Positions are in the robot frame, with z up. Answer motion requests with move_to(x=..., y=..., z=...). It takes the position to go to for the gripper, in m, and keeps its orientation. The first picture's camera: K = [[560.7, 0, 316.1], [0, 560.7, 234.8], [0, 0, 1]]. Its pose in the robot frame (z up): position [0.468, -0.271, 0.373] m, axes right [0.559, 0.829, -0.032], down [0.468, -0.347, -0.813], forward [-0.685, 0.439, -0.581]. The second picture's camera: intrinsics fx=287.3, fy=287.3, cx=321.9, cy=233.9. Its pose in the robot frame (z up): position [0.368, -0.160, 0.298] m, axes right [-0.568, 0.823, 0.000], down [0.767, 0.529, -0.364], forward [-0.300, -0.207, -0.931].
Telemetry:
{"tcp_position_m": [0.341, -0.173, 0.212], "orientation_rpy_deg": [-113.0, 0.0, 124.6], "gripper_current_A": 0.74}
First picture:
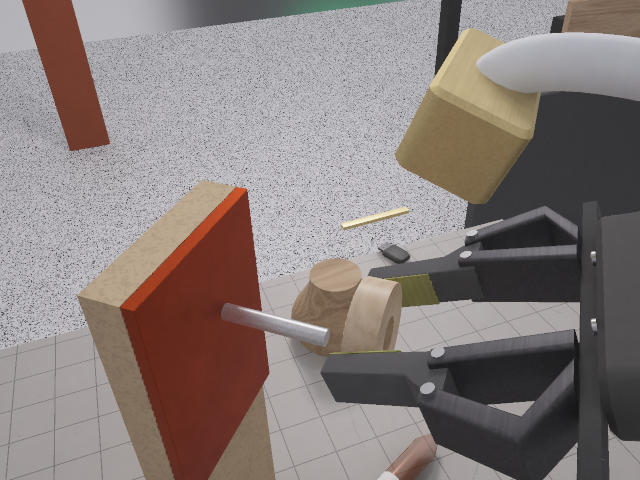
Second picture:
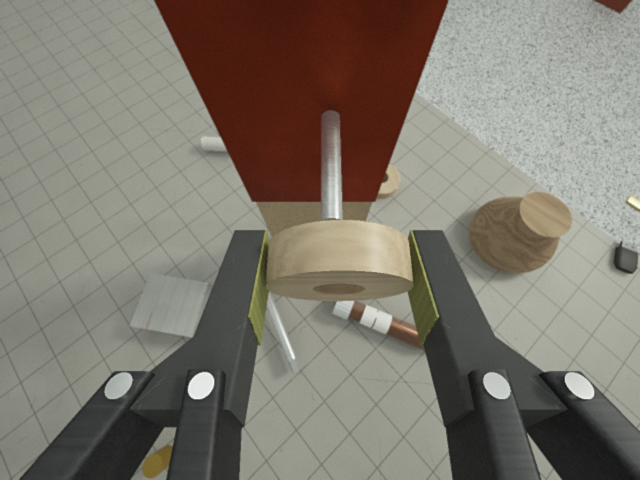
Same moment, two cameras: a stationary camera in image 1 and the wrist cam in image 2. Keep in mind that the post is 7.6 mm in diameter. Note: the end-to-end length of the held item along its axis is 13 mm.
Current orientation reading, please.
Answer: [-113.0, 0.0, 124.6]

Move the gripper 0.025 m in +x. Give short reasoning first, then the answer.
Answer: Now at [0.341, -0.173, 0.212]
Move by [0.025, 0.000, 0.000]
x: 0.341 + 0.025 = 0.366
y: -0.173 + 0.000 = -0.173
z: 0.212 + 0.000 = 0.212
Final answer: move_to(x=0.366, y=-0.173, z=0.212)
